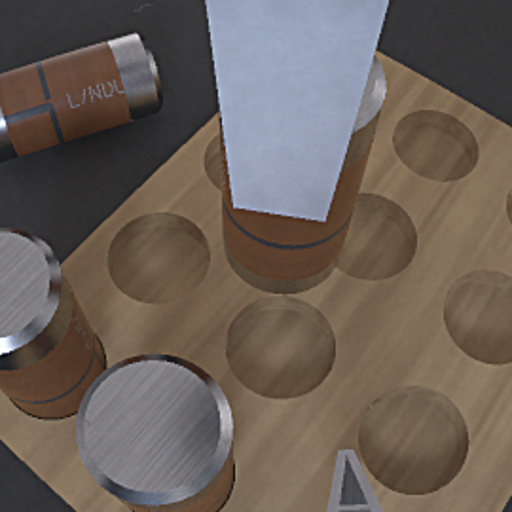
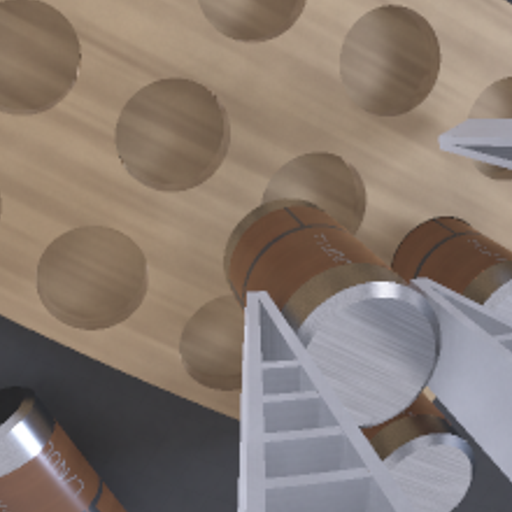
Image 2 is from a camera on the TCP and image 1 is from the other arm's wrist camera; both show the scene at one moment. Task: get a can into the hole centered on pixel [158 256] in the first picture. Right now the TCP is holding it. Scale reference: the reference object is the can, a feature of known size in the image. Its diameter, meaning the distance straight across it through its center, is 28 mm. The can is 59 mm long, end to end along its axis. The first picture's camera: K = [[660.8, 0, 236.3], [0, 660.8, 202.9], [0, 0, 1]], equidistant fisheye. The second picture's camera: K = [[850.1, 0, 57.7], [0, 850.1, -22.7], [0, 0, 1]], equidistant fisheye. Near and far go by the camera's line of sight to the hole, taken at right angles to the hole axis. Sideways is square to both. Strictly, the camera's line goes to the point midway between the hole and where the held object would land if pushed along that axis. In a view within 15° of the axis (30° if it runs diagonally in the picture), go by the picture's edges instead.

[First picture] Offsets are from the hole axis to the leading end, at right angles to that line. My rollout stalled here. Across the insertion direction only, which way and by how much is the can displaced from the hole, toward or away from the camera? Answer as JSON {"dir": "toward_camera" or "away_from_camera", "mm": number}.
{"dir": "toward_camera", "mm": 12.4}
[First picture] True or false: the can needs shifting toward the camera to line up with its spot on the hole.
False
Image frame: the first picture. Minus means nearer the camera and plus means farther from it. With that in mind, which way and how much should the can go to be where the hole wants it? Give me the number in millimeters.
+12.4 mm
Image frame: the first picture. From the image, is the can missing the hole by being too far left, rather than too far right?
No
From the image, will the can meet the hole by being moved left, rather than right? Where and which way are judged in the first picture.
Yes
